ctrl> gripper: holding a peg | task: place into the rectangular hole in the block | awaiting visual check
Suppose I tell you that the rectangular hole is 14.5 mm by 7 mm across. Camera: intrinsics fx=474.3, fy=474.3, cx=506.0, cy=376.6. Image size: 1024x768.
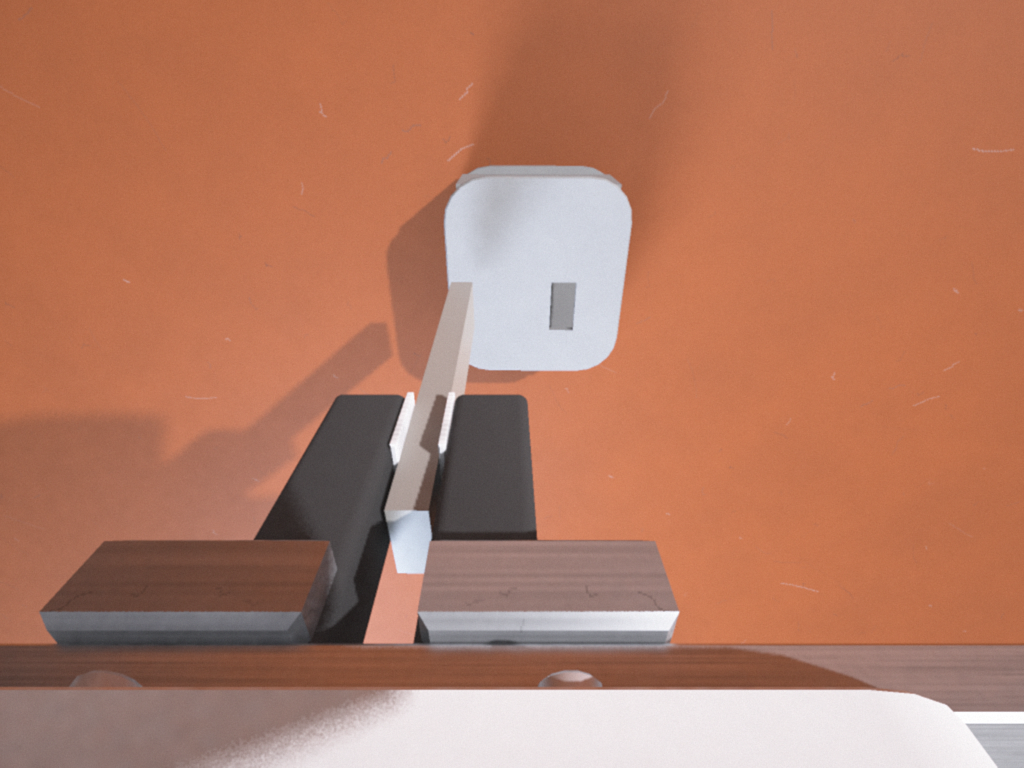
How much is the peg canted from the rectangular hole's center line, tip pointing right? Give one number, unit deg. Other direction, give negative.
0

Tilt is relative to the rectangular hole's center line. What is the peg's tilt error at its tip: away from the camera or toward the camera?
The tip is off by 3° toward the camera.

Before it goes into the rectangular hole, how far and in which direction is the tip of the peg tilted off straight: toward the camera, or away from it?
3° toward the camera

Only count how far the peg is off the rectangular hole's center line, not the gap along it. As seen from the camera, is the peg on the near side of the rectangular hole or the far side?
near

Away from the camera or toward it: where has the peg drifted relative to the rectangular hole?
Toward it

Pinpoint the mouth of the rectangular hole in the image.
x=562, y=307

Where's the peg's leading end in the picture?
x=463, y=305

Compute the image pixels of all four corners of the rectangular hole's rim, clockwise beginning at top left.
x=551, y=282, x=576, y=282, x=572, y=330, x=549, y=330

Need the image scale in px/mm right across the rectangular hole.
3.5

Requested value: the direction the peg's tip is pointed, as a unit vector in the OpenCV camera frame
[0.02, -0.55, 0.83]

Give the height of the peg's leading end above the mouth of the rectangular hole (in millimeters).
9.2

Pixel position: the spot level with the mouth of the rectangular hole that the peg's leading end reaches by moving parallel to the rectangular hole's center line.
x=466, y=292

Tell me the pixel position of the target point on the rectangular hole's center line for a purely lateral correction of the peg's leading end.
x=565, y=320
